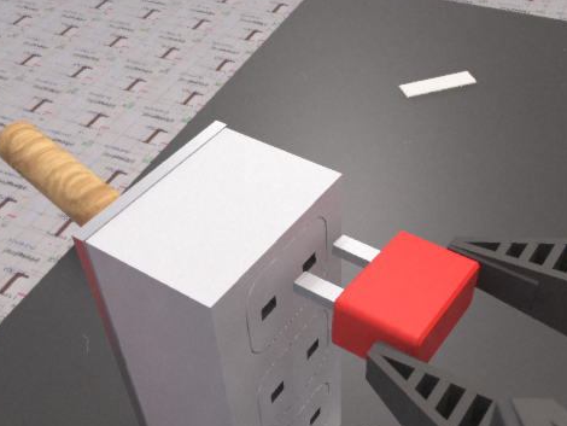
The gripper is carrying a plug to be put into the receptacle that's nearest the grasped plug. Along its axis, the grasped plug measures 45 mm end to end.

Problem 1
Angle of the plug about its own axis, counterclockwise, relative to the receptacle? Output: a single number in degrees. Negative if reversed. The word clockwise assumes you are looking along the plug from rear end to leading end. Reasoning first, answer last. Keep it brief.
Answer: Across its leading end, its midline runs from (292, 286) to (341, 238)
Matched to the receptacle, that would run from (292, 290) to (341, 235)
So it's rolled about 6° clockwise
So: -6

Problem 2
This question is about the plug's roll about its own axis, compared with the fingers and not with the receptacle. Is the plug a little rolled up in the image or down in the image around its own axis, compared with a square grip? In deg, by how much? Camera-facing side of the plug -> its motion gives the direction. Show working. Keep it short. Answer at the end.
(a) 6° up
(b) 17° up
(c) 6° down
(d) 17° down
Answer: Across its leading end, its midline runs from (292, 286) to (341, 238)
Square in the fingers, that would run from (292, 290) to (341, 235)
So it's rolled about 6° up in the image
So: a

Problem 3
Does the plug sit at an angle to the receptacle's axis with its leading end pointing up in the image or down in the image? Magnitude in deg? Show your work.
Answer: Leading end at (317, 261)
30 mm back along its center line: (401, 300)
If it were straight, that would be at (401, 300)
The difference has a component of 0.0 px up in the image
At about 3.34 px/mm, that's 0.0 / 3.34 = 0.0 mm
Its rear end leans asin(0.0 / 30) = 0° that way
So: 0°

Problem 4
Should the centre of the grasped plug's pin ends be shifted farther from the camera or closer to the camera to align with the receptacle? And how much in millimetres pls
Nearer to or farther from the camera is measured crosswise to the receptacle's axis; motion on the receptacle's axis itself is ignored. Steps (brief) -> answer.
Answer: Leading end at (317, 261), receptacle at (289, 285)
Gap along the axis ≈ 3.5 mm
Pushed straight in, it lands at (308, 257)
Its miss has a component of 5.6 px farther from the camera
Scale that way ≈ 1.3 px/mm
Offset = 5.6 / 1.3 = 4.3 mm
So: 4.3 mm closer

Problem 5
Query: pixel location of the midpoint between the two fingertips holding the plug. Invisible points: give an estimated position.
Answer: (412, 303)

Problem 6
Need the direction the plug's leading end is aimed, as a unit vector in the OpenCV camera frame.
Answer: [-0.83, -0.38, 0.41]
